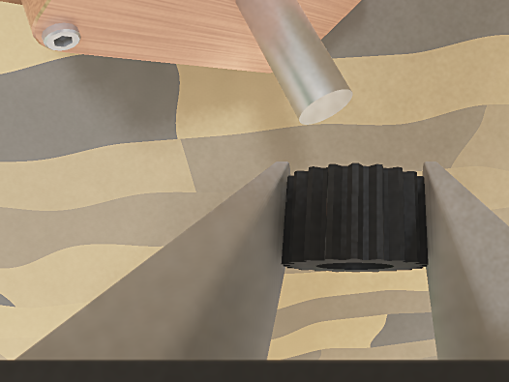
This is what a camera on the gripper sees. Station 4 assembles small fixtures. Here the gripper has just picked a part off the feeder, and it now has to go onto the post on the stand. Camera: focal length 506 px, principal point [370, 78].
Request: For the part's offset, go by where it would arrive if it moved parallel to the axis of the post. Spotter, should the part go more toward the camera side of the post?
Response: Yes
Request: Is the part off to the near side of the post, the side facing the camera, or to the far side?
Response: far
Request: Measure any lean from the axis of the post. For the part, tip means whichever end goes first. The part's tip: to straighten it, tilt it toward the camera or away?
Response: Toward, by 4°.
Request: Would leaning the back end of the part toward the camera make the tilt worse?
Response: Yes
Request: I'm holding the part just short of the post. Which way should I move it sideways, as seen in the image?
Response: Right.
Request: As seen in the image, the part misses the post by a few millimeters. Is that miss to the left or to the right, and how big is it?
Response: To the left, 2 mm
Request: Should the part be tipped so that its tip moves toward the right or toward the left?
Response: Its tip should move toward the left.
